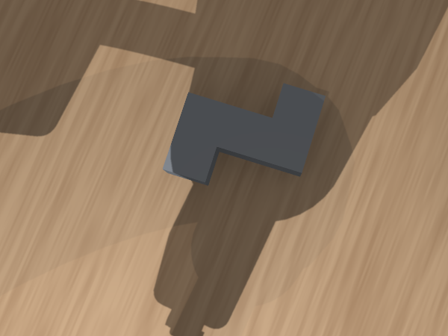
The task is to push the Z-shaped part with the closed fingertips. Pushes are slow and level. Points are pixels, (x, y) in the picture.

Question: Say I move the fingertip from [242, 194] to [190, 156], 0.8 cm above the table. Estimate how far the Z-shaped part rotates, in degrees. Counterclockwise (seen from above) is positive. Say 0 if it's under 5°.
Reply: -20
